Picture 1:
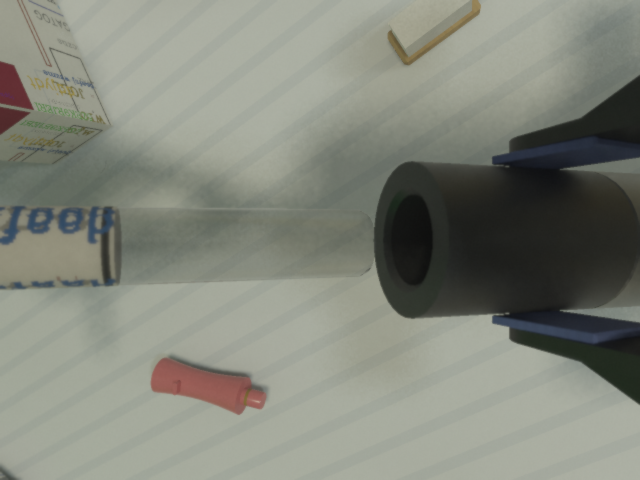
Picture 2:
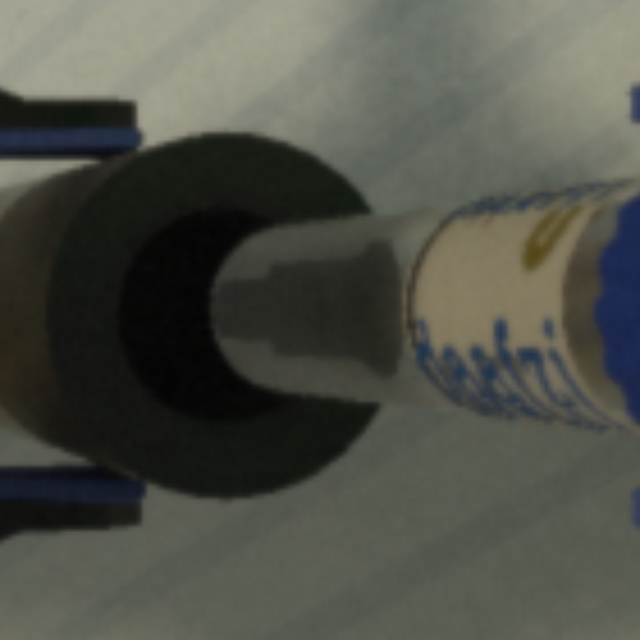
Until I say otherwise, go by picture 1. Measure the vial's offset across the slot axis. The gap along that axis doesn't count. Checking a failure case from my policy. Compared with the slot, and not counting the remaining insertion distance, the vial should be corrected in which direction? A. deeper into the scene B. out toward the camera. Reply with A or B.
B
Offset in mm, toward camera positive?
-2 mm
